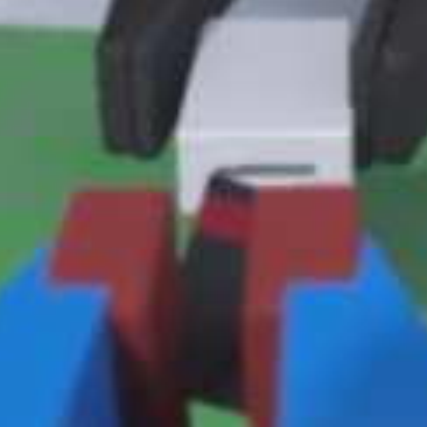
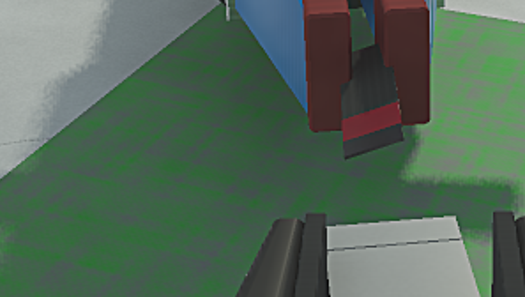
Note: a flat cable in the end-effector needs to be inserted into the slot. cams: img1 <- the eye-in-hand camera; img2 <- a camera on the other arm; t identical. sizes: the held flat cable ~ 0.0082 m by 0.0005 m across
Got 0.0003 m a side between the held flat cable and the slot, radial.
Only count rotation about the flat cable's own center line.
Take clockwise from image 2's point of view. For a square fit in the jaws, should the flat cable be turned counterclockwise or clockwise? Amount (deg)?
clockwise, 18°

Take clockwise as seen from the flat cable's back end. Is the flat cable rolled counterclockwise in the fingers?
no

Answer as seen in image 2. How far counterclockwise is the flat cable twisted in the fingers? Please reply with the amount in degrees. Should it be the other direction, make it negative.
18

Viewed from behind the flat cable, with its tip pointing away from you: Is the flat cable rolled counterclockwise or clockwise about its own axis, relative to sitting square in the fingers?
clockwise

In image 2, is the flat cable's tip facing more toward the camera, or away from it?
toward

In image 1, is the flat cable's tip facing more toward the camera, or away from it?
away
